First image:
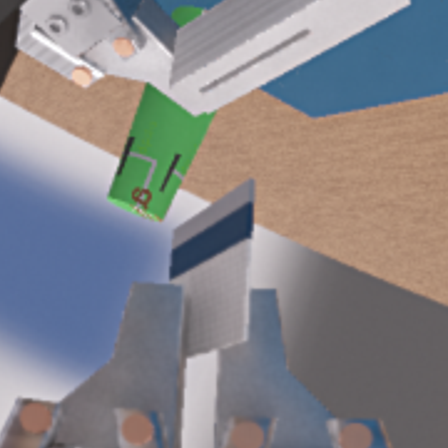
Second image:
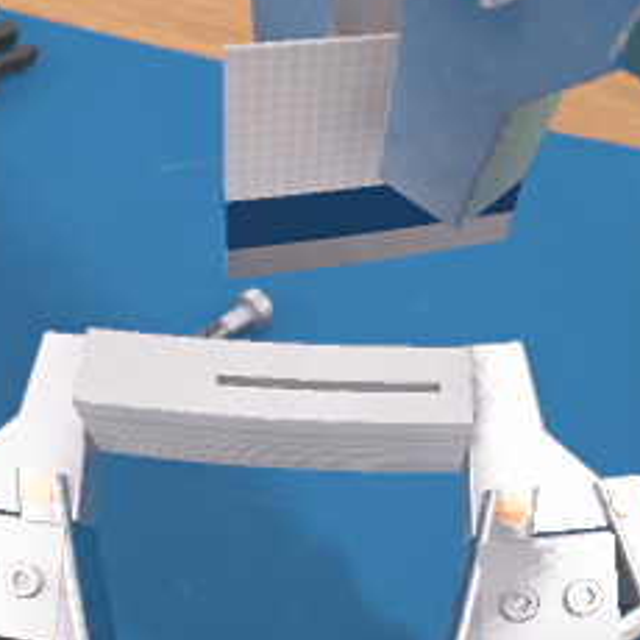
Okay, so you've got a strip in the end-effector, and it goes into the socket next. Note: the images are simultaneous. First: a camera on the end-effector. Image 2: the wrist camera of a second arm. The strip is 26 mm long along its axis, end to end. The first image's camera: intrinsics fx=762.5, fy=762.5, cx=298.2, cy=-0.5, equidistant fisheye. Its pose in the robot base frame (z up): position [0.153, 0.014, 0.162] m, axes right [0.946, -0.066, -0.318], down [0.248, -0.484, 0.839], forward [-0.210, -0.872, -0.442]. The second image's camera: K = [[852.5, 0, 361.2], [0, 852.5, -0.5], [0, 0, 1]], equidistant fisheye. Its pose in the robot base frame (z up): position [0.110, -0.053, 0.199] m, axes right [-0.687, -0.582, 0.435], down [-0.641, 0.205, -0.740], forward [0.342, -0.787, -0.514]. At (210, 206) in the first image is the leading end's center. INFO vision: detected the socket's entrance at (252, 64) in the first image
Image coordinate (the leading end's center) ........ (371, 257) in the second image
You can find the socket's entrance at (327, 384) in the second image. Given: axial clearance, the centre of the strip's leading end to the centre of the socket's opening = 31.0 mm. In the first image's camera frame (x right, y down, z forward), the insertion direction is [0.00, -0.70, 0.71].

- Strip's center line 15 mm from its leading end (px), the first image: (205, 291)
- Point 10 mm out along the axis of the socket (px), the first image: (249, 105)
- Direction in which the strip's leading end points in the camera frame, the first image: [0.01, -0.78, 0.63]
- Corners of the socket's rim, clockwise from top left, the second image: (215, 373), (440, 381), (440, 391), (214, 383)
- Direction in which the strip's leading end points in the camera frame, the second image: [-0.09, 0.86, 0.51]
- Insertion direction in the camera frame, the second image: [-0.01, 0.82, 0.58]
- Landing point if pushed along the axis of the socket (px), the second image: (367, 404)
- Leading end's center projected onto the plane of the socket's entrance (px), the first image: (222, 67)
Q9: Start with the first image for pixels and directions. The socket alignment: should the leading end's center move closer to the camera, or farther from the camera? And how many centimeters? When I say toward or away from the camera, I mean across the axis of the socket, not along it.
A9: 0.18 cm closer
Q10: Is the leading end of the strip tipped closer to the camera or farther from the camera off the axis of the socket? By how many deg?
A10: 7° closer
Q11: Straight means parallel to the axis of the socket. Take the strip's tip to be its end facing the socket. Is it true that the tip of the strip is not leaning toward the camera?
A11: No
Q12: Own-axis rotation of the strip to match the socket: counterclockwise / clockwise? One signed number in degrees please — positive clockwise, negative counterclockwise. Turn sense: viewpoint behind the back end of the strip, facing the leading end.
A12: 17
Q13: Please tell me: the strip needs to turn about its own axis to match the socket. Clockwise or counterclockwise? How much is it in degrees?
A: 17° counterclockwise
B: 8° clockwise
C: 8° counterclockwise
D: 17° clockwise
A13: D
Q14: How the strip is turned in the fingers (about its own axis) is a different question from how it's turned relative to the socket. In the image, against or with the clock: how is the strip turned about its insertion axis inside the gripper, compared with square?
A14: with the clock
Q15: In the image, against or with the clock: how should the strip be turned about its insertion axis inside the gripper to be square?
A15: against the clock
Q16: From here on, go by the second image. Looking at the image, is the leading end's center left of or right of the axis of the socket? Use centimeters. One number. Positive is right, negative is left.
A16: 0.50
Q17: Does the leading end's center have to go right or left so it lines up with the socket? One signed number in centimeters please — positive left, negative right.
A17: 0.50
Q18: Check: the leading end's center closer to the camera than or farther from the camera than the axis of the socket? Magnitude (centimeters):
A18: 0.30 cm closer
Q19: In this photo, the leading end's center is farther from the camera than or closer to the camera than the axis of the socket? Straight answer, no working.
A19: Closer
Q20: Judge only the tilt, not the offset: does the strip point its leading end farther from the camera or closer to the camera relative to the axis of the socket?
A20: Closer
